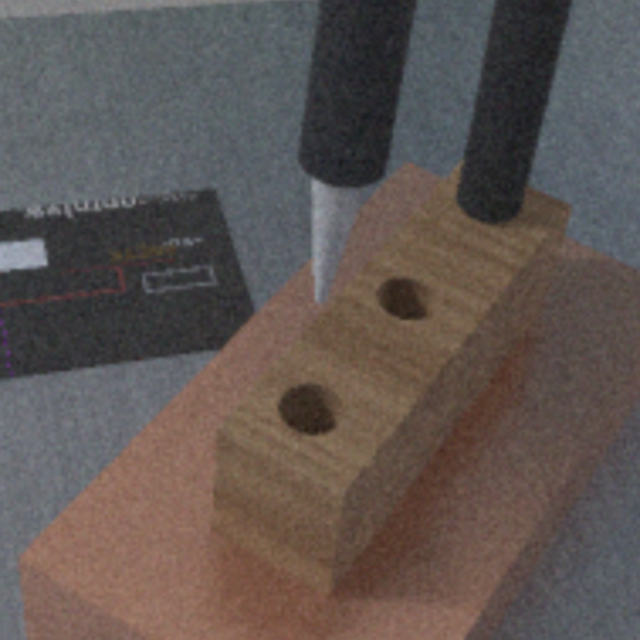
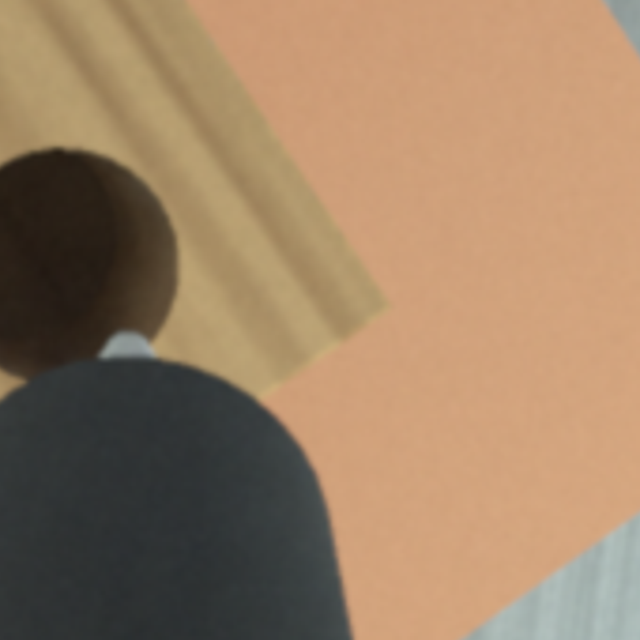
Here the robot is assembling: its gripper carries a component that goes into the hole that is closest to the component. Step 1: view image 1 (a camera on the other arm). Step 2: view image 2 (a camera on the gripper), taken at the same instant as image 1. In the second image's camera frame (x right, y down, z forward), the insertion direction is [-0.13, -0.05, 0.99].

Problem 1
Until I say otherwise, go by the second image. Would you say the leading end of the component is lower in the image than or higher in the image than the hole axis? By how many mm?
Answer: 1.7 mm lower
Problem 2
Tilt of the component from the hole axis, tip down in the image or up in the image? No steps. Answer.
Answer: up
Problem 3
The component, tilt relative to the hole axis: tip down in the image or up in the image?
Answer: up
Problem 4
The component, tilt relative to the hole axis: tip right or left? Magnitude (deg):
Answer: 7 degrees right
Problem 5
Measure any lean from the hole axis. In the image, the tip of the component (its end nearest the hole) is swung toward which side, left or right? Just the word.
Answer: right
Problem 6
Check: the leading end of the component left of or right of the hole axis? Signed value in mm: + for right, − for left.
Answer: 0.0
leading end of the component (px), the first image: (320, 300)
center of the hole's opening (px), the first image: (311, 409)
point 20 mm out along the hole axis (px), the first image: (322, 327)
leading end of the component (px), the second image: (128, 353)
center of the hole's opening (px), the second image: (61, 267)
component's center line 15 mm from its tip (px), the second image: (128, 466)
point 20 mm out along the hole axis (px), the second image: (115, 301)
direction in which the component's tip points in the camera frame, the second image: [0.00, -0.22, 0.98]
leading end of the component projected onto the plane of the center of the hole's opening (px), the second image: (60, 303)
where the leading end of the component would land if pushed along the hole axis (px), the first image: (307, 401)
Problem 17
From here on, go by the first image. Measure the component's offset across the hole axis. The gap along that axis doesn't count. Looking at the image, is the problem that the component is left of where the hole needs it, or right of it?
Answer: It's left of it.
